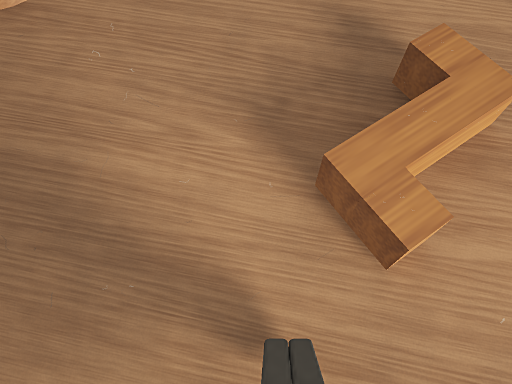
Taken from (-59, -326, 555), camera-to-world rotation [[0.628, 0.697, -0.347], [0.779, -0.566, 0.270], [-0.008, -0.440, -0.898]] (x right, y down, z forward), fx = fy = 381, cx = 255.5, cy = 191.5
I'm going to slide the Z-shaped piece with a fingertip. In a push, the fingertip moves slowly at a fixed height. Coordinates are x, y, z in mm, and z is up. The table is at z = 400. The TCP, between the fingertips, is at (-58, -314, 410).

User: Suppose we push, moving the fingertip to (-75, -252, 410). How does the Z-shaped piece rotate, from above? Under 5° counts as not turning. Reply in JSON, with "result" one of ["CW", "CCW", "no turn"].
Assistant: {"result": "no turn"}

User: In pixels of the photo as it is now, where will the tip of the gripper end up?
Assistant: (375, 219)

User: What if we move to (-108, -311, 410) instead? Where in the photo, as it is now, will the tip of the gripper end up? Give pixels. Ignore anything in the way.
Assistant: (211, 245)
